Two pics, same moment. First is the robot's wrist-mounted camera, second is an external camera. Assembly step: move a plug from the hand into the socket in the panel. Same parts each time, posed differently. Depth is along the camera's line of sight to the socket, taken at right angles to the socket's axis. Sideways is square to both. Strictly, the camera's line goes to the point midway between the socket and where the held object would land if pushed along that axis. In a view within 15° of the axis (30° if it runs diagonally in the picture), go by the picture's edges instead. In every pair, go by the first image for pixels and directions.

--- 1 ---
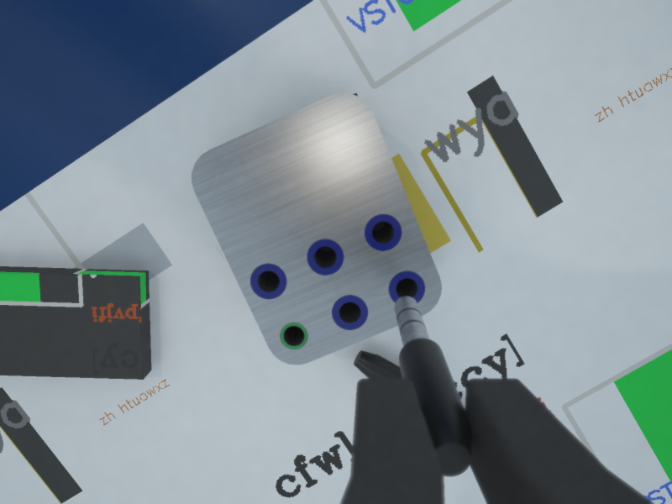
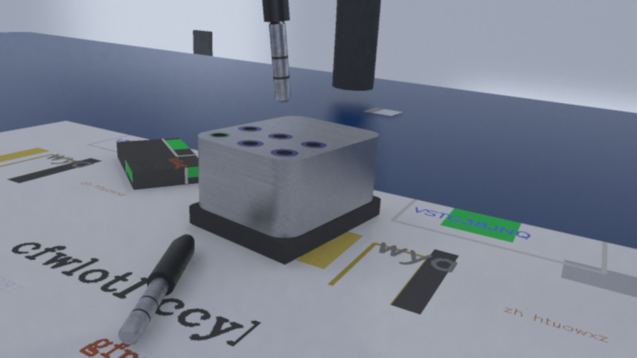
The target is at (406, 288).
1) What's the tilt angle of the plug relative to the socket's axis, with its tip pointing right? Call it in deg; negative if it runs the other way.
4
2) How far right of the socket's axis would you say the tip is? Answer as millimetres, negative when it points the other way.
-2.5
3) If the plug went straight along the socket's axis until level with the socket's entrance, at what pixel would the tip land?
(397, 288)

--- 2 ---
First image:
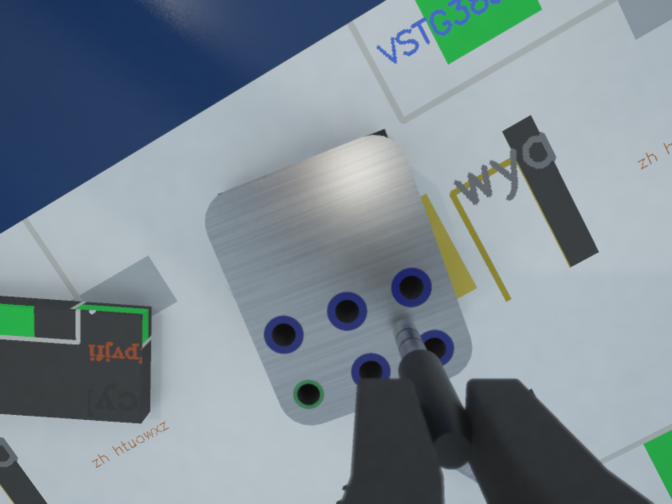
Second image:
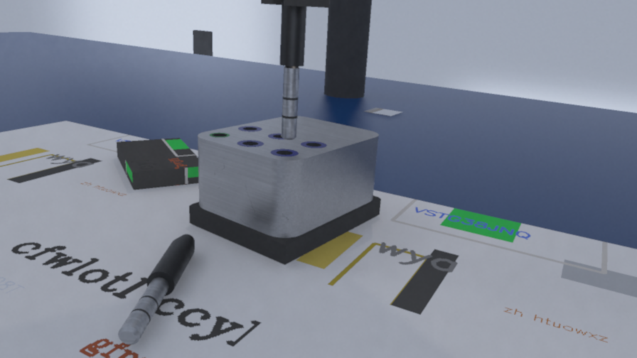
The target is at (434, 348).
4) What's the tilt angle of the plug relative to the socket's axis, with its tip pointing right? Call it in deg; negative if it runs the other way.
0
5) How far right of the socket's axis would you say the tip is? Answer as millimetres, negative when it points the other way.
-5.2
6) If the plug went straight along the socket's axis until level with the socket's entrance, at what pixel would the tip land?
(402, 326)

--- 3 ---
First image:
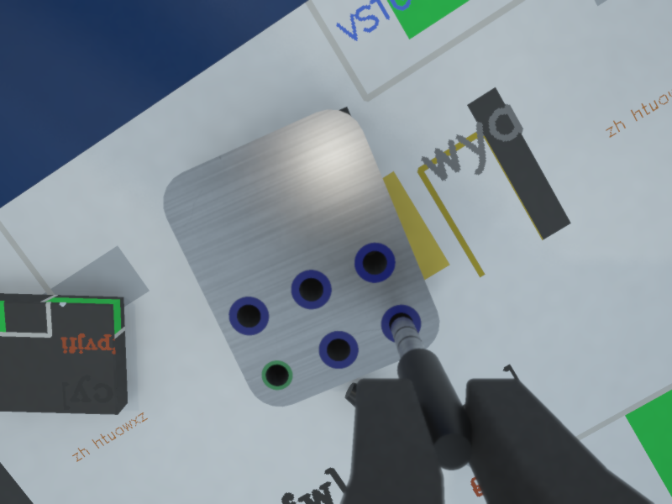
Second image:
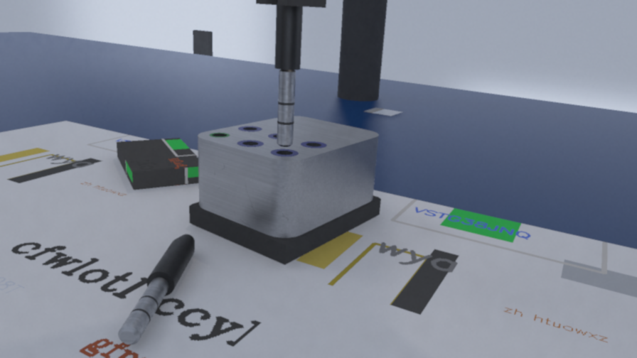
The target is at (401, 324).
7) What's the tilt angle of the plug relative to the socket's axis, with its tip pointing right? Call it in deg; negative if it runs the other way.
0
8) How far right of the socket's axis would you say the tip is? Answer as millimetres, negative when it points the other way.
0.0
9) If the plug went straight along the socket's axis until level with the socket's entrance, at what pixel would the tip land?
(401, 324)
